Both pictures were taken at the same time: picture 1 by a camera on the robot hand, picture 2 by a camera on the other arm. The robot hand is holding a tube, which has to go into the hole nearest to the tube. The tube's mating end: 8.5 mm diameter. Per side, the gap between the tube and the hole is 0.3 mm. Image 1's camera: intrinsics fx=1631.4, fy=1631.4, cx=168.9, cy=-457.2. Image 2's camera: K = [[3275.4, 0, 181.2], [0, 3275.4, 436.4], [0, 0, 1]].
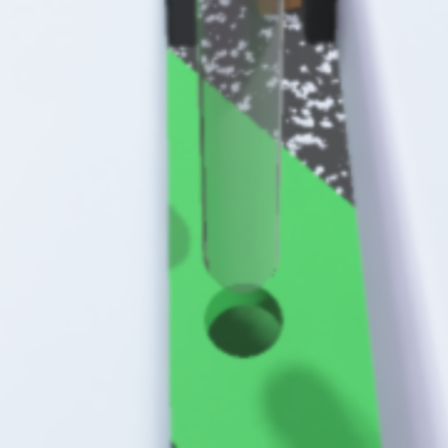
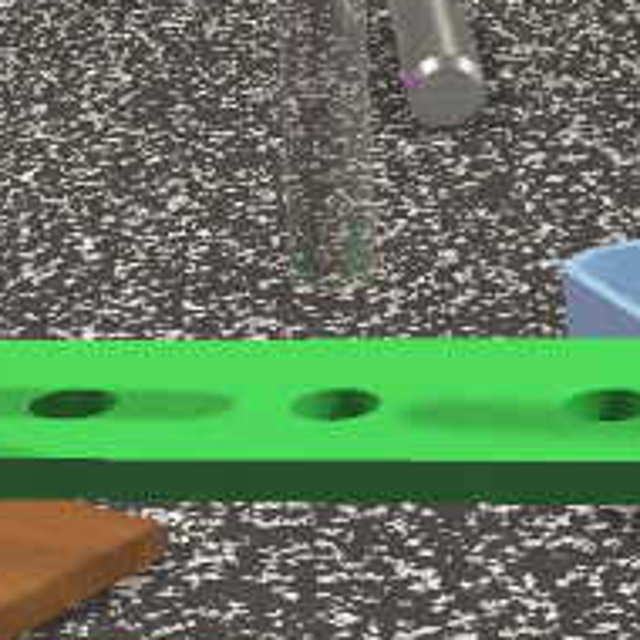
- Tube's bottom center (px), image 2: [333, 279]
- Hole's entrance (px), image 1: [243, 319]
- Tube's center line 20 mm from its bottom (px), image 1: [240, 145]
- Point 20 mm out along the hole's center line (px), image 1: [237, 215]

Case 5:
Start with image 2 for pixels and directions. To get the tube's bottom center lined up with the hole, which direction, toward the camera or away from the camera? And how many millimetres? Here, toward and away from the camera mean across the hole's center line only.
0.8 mm away

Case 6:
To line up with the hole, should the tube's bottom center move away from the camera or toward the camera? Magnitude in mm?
0.8 mm away
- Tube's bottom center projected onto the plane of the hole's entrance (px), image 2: [342, 406]

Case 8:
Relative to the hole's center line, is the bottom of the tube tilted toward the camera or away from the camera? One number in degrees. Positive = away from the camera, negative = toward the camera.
-1

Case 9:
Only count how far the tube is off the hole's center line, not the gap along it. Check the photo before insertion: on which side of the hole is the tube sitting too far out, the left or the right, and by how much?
The right, 0.7 mm

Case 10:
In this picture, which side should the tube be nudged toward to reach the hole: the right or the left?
It should be nudged toward the left.
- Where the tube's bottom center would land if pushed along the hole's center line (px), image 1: [244, 328]
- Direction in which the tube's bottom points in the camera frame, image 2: [0.06, 0.94, 0.33]
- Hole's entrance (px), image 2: [335, 404]
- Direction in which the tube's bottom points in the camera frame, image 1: [0.03, 0.84, 0.55]

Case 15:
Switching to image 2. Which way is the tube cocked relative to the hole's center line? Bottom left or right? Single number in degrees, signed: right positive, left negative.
-1
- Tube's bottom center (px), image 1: [240, 259]
